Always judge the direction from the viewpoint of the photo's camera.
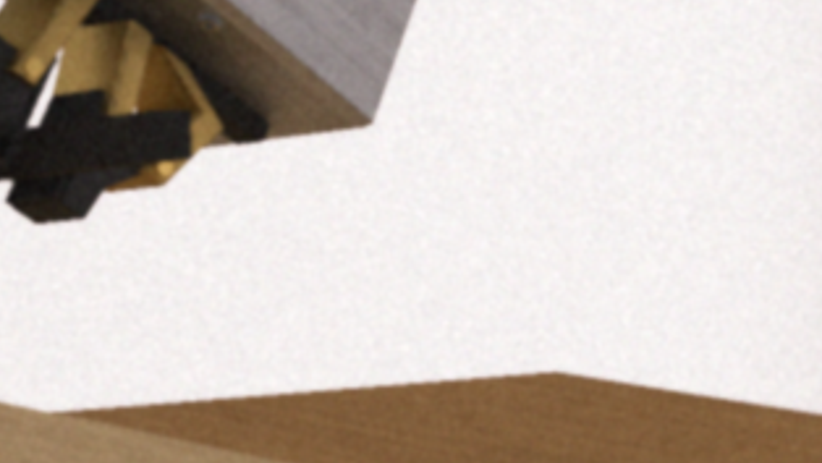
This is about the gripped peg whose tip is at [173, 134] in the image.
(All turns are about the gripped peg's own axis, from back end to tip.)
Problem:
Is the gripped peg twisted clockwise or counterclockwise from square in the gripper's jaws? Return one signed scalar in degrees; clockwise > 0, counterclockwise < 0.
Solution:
-30.0
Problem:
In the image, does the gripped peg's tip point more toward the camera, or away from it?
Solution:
Toward
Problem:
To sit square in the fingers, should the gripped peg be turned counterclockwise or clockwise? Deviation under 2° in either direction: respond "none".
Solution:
Clockwise
